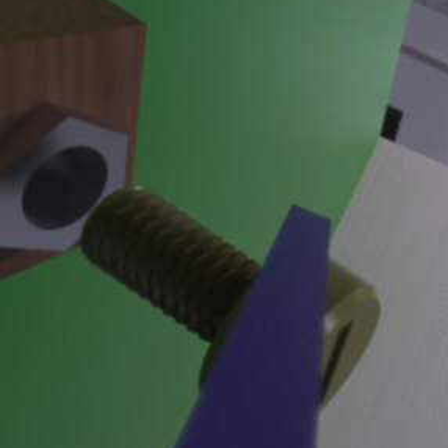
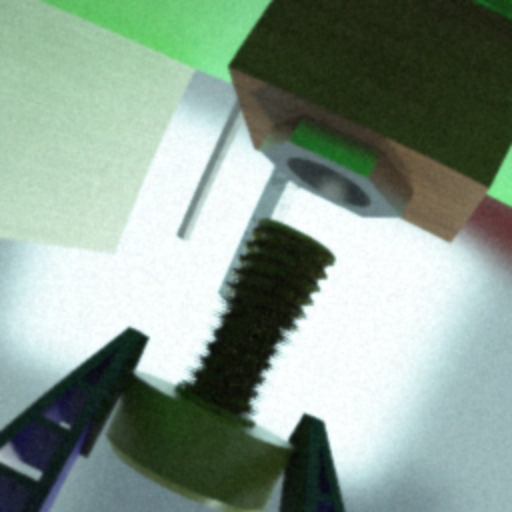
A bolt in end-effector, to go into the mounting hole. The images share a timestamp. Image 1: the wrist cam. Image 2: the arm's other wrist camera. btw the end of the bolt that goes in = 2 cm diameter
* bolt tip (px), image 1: (117, 223)
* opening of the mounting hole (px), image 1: (67, 188)
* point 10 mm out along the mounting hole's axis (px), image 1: (103, 213)
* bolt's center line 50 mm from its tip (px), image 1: (305, 351)
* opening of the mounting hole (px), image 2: (328, 182)
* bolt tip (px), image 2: (298, 238)
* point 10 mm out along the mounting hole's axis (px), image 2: (307, 222)
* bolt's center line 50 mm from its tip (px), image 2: (194, 450)
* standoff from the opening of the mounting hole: 14.1 mm
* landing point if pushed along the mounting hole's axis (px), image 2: (328, 182)
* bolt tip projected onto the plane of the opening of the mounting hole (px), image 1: (67, 189)
